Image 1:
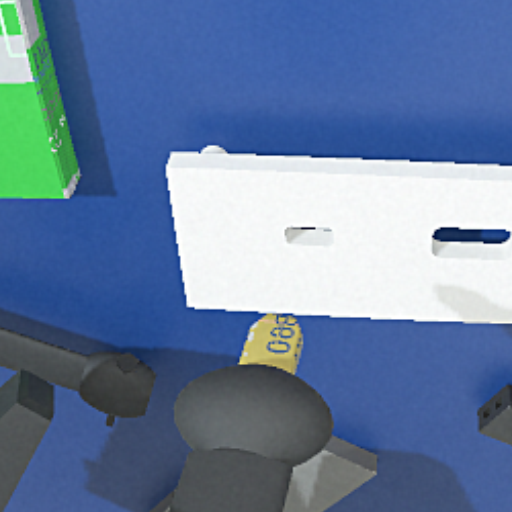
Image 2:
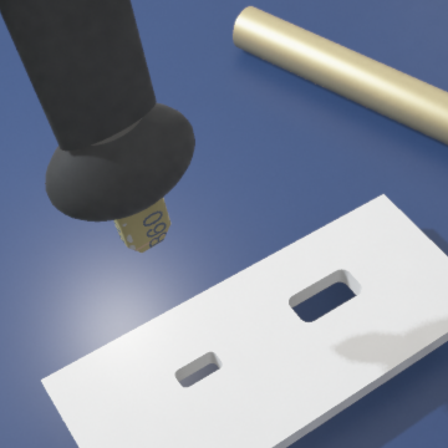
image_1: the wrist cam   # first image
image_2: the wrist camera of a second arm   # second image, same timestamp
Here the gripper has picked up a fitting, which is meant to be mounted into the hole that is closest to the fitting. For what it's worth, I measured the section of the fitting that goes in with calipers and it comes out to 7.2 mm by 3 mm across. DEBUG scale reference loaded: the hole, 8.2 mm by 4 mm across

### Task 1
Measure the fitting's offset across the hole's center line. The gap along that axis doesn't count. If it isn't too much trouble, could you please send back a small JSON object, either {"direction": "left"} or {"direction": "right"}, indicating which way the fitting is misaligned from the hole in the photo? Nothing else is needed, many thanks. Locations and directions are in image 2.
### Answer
{"direction": "left"}
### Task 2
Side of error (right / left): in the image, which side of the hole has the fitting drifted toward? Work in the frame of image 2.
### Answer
Left
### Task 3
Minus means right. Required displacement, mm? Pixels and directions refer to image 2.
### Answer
-4.1 mm
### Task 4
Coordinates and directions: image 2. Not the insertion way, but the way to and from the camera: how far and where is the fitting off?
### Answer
7.3 mm too far from the camera
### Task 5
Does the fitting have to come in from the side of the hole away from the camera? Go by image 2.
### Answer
Yes
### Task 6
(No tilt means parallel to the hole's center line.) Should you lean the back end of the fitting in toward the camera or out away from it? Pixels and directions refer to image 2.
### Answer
away
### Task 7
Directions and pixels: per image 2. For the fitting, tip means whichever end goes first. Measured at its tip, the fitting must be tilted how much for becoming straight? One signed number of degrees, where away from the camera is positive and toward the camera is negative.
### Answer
-2°
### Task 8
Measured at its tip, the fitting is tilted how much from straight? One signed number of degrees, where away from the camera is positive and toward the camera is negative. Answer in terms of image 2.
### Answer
+2°
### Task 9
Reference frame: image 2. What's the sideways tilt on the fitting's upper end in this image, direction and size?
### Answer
Left, 5°
